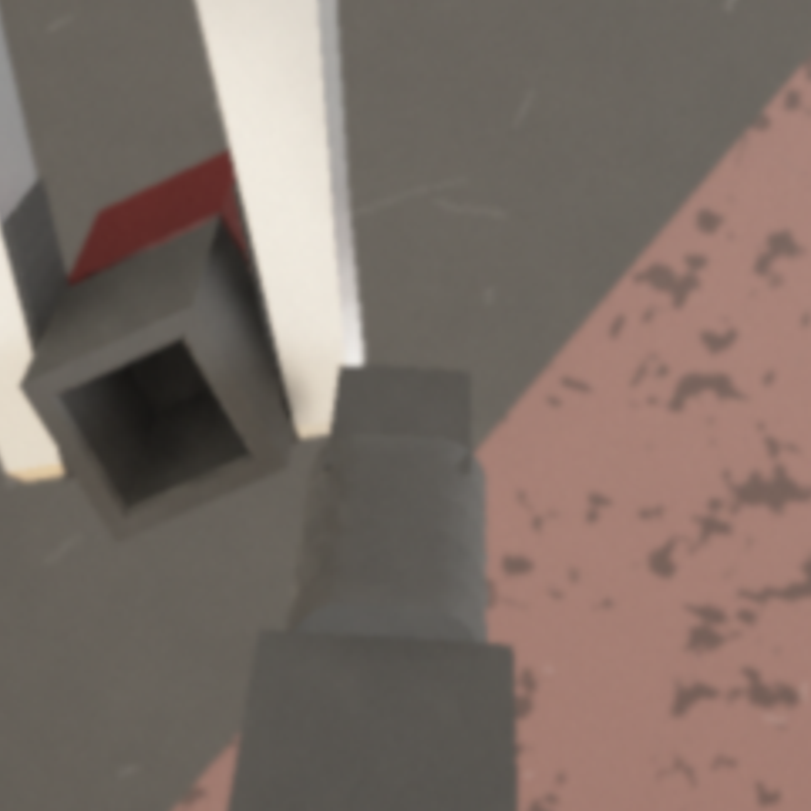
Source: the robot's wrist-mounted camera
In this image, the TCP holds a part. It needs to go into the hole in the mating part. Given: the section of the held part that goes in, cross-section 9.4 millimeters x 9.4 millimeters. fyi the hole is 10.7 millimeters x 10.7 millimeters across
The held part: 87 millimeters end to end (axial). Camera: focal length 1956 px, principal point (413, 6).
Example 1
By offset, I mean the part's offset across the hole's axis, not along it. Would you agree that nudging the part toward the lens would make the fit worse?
Yes
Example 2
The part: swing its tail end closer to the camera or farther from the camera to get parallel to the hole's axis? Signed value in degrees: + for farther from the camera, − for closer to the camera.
0
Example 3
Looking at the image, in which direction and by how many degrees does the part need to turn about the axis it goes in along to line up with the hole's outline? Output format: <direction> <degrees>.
counterclockwise 30
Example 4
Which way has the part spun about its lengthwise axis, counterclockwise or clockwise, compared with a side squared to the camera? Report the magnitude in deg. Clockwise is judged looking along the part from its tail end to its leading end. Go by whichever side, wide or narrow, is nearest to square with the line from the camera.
counterclockwise, 1°
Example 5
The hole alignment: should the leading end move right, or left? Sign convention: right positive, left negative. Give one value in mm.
-18
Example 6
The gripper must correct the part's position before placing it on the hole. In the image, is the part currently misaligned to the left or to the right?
To the right
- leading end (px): (404, 396)
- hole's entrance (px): (153, 427)
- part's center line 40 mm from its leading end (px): (378, 756)
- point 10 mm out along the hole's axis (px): (132, 498)
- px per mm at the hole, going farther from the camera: 11.9
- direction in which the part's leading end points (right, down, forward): [0.03, -0.29, 0.96]
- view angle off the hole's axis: 30°
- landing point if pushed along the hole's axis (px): (404, 390)
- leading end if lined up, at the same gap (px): (151, 433)
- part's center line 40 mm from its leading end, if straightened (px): (383, 754)
